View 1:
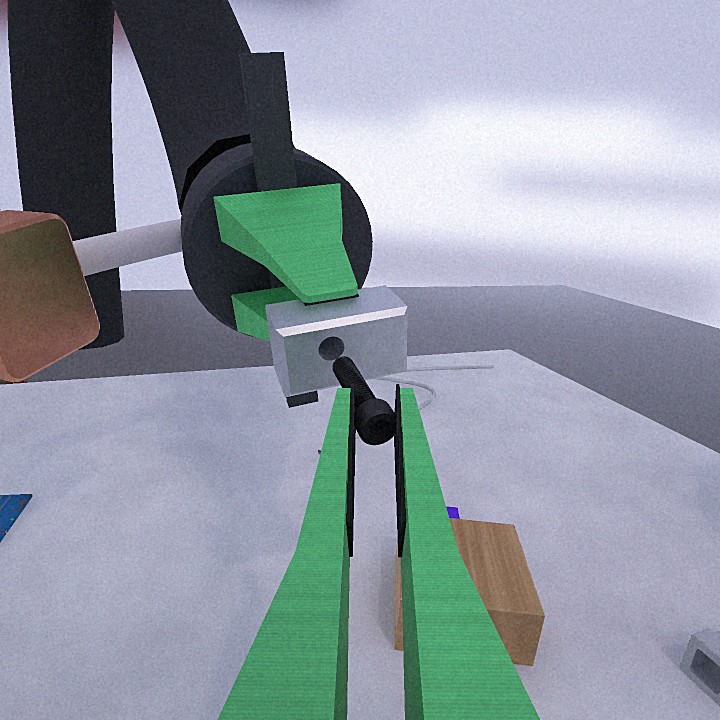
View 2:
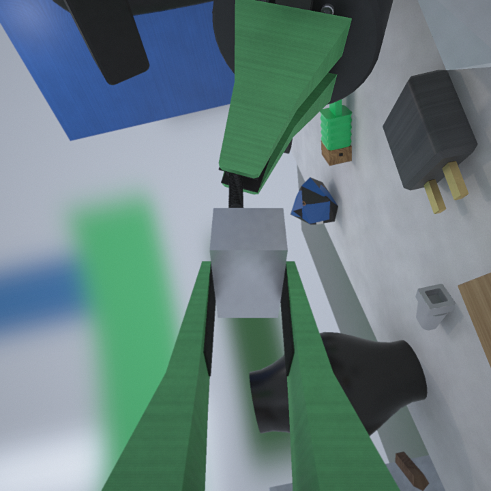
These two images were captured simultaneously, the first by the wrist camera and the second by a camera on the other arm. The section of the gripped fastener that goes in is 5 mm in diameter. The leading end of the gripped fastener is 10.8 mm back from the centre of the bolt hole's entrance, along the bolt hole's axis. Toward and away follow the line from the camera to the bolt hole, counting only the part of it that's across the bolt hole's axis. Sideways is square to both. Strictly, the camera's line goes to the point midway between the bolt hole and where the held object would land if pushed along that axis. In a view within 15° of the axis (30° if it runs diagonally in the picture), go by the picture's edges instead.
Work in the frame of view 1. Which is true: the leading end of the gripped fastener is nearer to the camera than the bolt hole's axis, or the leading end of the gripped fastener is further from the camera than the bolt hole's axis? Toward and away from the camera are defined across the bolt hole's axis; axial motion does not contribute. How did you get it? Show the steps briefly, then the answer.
View 1: tip at (342, 365), bolt hole at (331, 348)
View 2: tip at (236, 210), bolt hole at (239, 235)
Let g be the gap along the axis, d the offset away from view 1's camera, and s the offset to the right in view 1
s ≈ 0.2 mm
In view 1 it looks 4.5 mm out along the axis: 0.52 g + 0.85 d = 4.5
In view 2 it looks 8.1 mm out along the axis: 0.73 g - 0.25 d - 0.63 s = 8.1
Solving: g = 10.8 mm, d = -1.3 mm
Answer: nearer
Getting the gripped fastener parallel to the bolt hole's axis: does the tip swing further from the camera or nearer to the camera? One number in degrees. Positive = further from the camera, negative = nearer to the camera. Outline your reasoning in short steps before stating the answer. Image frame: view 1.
If it were straight, the gripped fastener would be seen about 34° from end-on
It's seen about 32° from end-on
Its tail end leans 34 - 32 = 2° nearer to the camera, so its tip points further from the camera
Answer: -2
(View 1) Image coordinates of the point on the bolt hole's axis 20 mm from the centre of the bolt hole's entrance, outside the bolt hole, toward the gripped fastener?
(357, 391)
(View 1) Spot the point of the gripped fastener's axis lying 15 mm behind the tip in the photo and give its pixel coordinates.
(363, 400)
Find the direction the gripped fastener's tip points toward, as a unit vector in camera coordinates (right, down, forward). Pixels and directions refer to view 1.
[-0.30, -0.45, 0.84]
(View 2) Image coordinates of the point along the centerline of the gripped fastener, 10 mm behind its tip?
(235, 189)
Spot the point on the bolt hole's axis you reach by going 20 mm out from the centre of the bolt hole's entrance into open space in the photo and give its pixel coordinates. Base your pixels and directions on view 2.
(240, 192)
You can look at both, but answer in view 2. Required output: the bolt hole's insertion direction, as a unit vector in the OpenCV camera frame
[0.00, 0.75, -0.66]
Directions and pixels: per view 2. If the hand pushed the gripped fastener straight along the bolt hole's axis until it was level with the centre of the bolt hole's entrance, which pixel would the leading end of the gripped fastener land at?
(235, 234)
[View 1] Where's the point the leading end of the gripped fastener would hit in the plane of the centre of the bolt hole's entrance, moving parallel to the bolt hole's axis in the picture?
(329, 344)
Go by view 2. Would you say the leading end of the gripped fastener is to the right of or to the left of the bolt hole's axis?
left
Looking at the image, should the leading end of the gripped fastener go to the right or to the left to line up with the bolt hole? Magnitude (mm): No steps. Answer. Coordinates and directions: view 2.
1.3 mm right
